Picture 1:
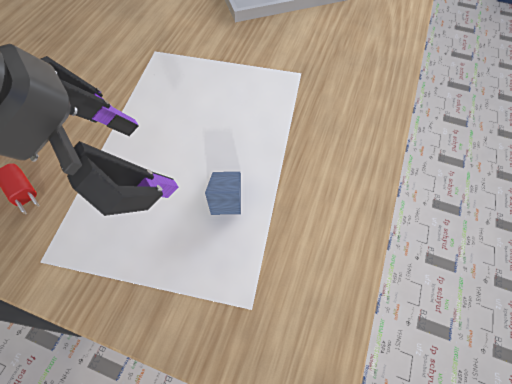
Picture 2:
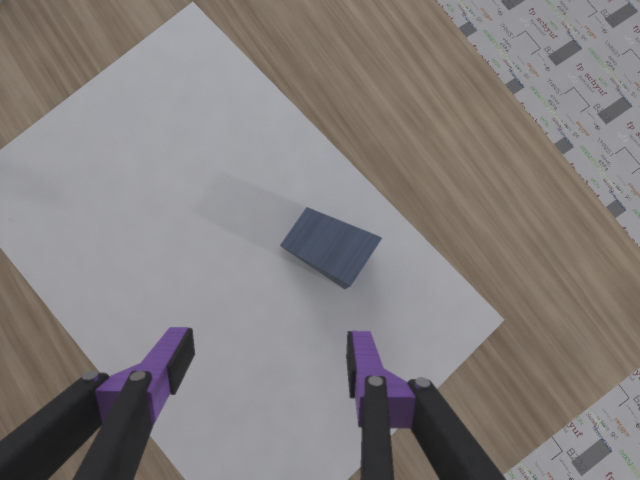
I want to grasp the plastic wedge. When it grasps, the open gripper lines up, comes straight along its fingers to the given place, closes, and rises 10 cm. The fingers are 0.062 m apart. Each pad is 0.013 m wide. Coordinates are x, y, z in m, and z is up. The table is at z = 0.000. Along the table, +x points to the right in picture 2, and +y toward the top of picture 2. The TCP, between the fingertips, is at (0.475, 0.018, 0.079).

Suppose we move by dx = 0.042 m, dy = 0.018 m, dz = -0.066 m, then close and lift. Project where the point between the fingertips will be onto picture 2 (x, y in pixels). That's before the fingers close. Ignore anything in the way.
(357, 299)

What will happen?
The fingers miss it, and close on air.

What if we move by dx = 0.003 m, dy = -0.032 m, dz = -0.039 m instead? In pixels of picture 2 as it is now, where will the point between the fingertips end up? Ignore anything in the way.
(284, 401)

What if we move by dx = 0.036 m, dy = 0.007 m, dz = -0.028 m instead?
(352, 322)

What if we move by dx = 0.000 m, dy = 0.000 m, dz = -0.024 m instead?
(276, 337)

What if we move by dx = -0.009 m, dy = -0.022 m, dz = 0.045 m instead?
(217, 436)

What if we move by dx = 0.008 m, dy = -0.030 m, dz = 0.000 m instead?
(289, 420)

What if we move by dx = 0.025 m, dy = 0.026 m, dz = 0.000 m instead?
(331, 277)

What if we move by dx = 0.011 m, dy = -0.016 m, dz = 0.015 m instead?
(295, 390)

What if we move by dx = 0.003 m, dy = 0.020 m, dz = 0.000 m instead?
(279, 293)
